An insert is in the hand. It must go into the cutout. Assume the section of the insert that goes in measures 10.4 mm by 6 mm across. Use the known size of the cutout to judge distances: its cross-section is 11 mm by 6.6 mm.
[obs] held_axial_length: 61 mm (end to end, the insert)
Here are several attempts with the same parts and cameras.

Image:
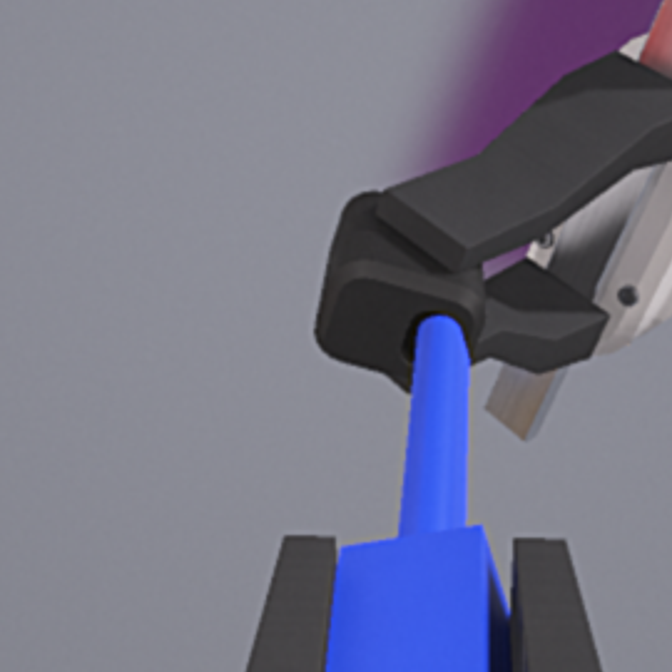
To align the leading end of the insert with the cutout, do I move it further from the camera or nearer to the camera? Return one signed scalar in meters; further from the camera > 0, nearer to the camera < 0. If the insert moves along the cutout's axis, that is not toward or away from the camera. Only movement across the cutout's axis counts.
0.011
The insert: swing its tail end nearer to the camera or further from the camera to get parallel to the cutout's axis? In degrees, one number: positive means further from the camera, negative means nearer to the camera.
1
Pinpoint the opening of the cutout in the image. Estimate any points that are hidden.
[425, 339]
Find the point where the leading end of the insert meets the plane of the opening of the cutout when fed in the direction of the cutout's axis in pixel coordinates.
[443, 282]
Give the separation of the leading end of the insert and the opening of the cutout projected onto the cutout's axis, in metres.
0.016

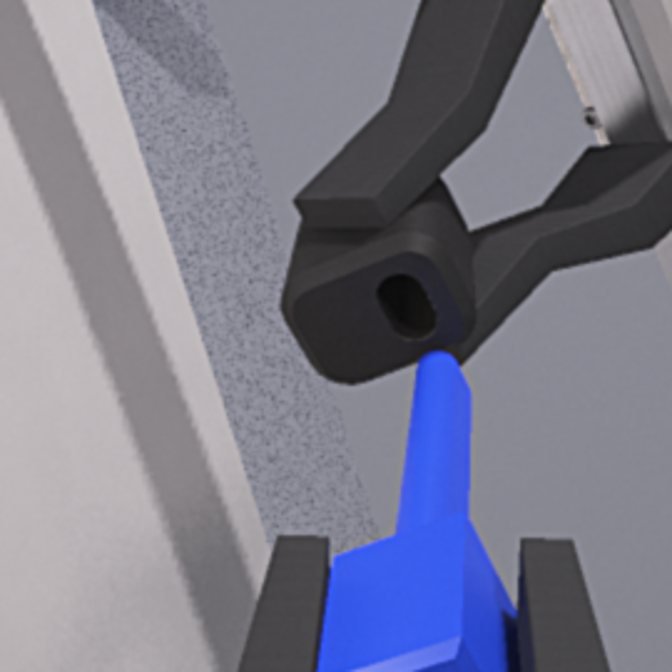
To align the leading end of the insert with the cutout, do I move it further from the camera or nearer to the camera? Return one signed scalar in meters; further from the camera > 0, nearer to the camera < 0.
-0.011
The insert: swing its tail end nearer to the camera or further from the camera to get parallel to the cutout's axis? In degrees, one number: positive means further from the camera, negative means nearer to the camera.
6
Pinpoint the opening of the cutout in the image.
[407, 307]
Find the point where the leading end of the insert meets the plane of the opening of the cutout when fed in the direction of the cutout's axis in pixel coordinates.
[444, 374]
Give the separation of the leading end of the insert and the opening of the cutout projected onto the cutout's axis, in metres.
0.002

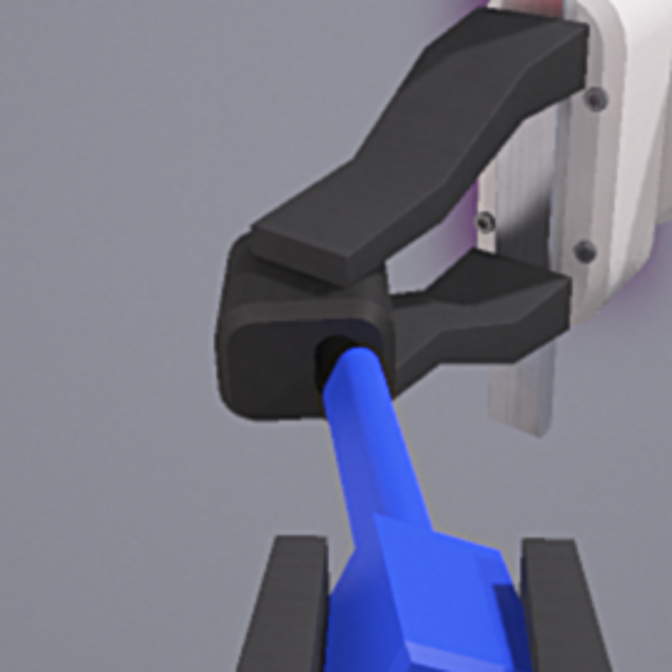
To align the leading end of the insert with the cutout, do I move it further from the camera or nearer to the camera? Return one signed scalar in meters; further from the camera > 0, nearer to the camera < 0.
0.000
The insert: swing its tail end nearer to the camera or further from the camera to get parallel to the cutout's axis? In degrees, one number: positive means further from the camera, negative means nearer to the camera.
5
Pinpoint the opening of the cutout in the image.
[337, 368]
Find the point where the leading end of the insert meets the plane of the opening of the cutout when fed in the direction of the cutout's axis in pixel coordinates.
[350, 368]
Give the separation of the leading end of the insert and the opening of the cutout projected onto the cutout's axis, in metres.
0.003

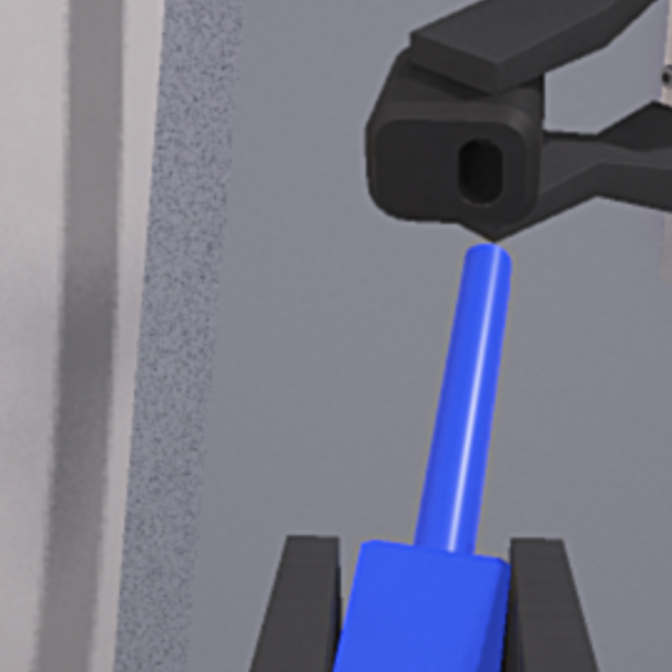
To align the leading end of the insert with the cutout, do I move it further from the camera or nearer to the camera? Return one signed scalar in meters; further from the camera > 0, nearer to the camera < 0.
-0.003
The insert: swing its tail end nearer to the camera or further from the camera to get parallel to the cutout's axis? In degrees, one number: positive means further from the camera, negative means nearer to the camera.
-16
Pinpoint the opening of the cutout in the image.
[480, 173]
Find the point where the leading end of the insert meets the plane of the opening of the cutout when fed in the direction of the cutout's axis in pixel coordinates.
[498, 196]
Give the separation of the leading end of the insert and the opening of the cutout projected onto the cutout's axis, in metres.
0.019

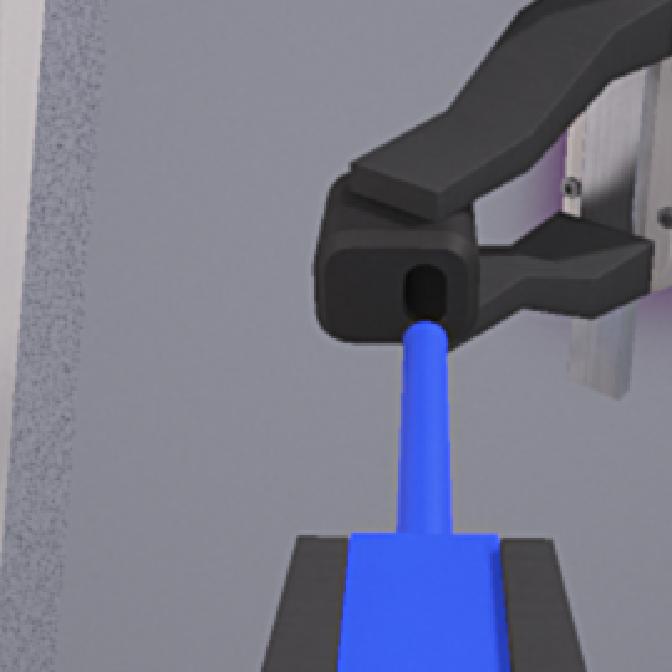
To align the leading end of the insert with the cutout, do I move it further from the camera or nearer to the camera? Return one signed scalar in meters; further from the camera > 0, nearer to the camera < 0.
0.000
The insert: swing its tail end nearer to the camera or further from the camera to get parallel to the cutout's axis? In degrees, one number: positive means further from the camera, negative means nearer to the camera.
0
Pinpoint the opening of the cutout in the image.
[425, 296]
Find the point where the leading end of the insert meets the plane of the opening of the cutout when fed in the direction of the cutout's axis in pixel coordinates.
[425, 296]
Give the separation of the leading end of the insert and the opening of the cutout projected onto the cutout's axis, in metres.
0.015

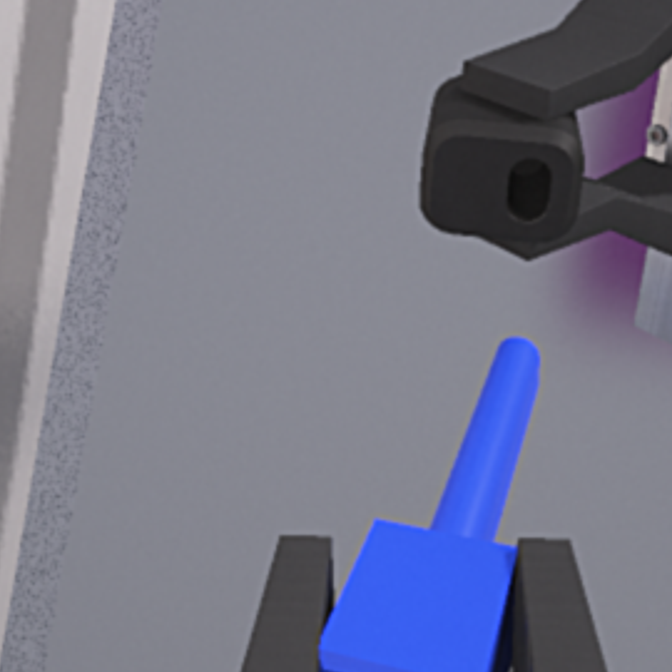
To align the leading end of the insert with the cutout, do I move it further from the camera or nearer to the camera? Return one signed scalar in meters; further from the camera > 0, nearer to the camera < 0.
-0.015
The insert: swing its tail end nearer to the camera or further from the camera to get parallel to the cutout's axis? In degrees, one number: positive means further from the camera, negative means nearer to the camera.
2
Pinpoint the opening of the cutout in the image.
[528, 190]
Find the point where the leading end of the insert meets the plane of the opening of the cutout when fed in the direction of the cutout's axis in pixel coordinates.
[515, 271]
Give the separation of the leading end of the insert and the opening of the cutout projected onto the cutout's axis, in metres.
0.028

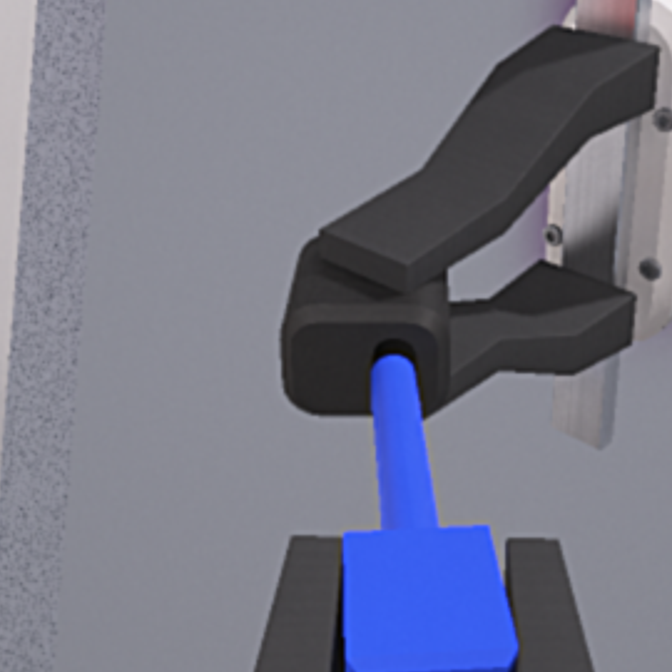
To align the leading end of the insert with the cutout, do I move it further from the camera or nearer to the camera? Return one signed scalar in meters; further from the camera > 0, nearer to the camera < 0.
0.003
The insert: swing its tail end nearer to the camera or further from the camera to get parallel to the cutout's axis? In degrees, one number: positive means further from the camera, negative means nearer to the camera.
8
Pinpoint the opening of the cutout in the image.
[394, 370]
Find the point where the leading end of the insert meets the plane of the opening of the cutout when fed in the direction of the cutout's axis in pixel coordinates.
[394, 354]
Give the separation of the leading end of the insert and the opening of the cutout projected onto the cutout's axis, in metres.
0.008

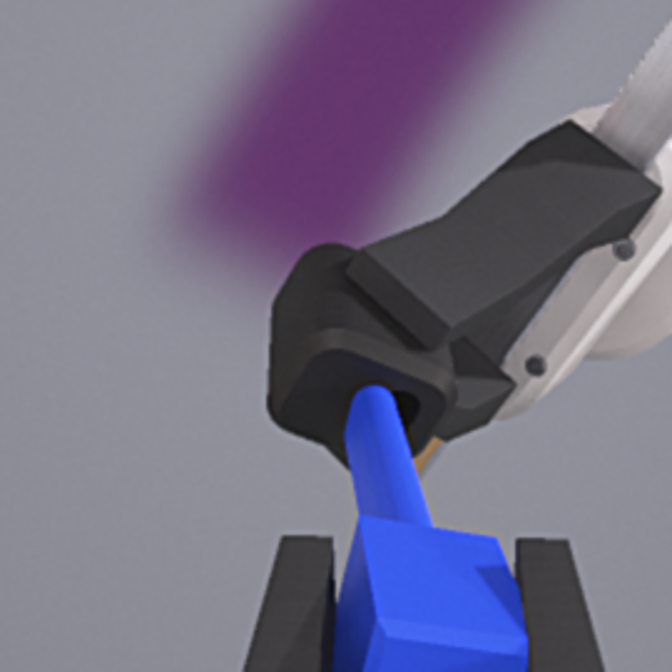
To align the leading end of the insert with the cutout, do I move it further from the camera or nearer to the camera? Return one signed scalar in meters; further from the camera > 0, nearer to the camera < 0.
0.002
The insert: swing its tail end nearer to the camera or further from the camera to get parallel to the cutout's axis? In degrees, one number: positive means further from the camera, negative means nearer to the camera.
17
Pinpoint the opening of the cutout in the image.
[390, 419]
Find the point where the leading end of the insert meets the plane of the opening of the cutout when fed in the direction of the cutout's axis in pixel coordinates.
[368, 409]
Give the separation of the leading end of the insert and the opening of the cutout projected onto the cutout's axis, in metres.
0.002
